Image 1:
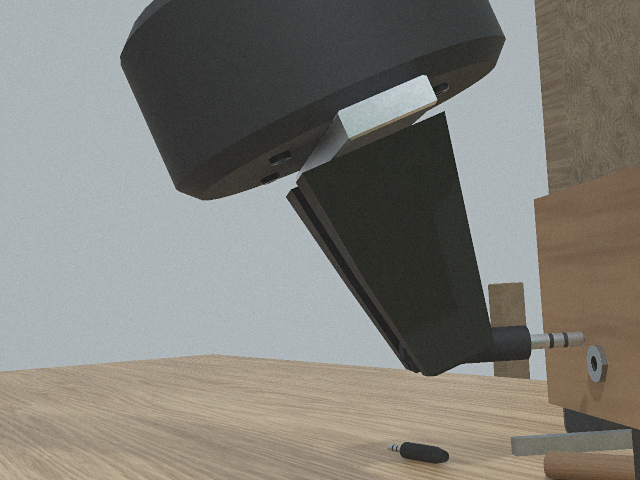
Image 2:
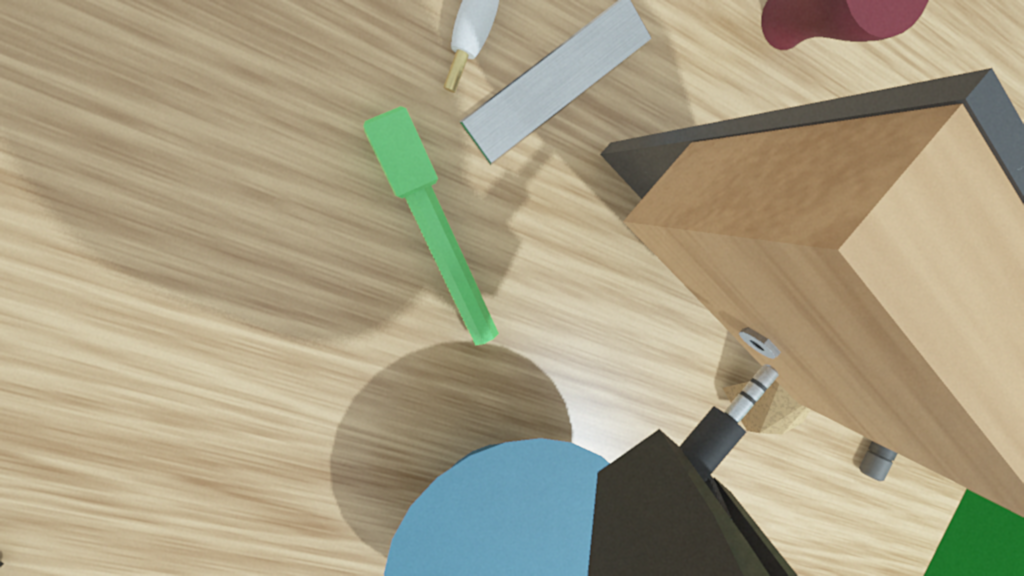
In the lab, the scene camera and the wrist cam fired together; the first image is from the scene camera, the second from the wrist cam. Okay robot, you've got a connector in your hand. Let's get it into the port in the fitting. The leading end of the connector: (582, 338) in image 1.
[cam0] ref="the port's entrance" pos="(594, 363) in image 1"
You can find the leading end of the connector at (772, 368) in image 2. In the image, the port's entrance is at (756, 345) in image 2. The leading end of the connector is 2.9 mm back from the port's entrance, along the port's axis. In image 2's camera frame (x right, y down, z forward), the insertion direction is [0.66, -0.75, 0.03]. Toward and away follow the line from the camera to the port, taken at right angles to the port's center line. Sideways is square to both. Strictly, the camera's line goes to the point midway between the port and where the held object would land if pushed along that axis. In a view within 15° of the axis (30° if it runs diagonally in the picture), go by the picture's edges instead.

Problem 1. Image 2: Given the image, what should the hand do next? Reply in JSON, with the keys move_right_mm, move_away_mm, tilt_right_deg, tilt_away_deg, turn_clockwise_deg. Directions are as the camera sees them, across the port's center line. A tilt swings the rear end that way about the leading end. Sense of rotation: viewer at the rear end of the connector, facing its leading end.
{"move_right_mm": -5.3, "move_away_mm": 3.6, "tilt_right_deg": 0, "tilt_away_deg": 0, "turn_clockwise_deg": 0}
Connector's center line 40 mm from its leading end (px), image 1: (417, 349)
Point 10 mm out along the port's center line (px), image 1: (553, 366)
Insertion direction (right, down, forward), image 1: [0.99, -0.05, 0.11]
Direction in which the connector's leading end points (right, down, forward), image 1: [0.99, -0.05, 0.11]
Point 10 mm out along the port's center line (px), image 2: (727, 379)
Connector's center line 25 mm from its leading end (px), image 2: (695, 459)
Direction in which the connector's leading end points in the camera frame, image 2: [0.66, -0.75, 0.03]
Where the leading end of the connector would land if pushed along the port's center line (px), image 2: (781, 357)
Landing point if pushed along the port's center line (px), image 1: (594, 337)
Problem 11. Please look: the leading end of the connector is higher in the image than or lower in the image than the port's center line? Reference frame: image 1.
Higher
